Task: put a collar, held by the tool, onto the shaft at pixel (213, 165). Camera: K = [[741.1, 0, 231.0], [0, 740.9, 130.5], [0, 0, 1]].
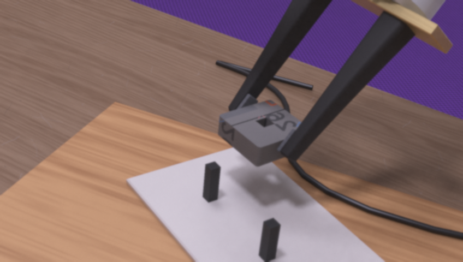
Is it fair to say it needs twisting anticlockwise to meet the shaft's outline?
No

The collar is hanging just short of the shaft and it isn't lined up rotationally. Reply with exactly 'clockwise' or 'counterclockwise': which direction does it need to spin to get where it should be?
clockwise

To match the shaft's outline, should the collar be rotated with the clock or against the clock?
with

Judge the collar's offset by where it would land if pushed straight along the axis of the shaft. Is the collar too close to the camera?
No.

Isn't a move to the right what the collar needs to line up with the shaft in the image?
No
